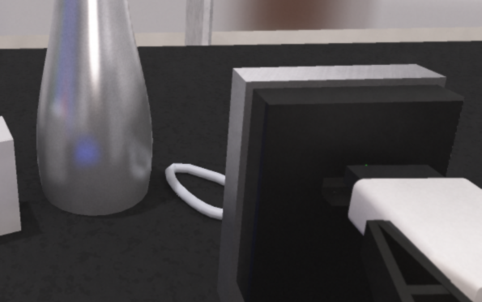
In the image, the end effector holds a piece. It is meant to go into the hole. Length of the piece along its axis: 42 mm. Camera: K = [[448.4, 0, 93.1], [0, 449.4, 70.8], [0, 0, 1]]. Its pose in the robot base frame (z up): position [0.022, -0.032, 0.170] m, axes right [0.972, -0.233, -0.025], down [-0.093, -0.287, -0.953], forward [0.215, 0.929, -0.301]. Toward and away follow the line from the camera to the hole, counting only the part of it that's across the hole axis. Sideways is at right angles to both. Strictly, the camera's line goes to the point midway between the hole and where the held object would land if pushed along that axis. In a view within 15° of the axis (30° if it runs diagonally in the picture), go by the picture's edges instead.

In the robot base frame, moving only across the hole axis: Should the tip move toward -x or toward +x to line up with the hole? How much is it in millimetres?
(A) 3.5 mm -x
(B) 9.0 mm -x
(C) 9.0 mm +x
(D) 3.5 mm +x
A
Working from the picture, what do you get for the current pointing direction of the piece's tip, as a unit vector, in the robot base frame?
[0.24, 0.97, 0.01]
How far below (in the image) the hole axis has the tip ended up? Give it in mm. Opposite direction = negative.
-6.5
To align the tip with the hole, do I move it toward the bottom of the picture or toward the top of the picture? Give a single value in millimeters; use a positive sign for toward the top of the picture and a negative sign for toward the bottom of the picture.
-6.5
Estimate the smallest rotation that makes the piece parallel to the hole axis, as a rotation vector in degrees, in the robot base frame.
[0, 0, 0]
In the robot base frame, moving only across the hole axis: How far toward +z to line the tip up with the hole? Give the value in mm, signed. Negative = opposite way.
-5.6
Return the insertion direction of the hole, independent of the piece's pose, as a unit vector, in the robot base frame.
[0.24, 0.97, 0.00]
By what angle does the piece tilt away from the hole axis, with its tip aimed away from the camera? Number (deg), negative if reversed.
-0.3
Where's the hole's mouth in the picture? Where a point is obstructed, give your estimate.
(361, 191)
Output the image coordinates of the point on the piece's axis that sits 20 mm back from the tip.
(436, 225)
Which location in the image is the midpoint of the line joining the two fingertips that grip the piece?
(451, 235)
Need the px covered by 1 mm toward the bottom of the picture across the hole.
3.6
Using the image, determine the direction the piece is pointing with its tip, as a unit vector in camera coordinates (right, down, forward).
[0.01, -0.31, 0.95]
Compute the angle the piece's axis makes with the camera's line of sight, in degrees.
43.5
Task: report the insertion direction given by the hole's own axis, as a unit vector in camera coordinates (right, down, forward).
[0.01, -0.30, 0.95]
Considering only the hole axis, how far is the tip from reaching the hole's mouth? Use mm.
2.6 mm
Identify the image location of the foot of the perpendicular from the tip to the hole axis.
(366, 196)
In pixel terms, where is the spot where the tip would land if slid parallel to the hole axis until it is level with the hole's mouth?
(377, 173)
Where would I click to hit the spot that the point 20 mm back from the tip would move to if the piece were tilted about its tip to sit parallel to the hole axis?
(436, 224)
